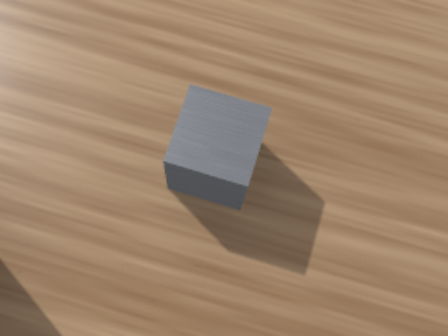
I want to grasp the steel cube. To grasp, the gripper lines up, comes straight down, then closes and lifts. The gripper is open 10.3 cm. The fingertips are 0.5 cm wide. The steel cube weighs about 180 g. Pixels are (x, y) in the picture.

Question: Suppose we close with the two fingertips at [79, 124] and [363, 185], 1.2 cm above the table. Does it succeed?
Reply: Yes
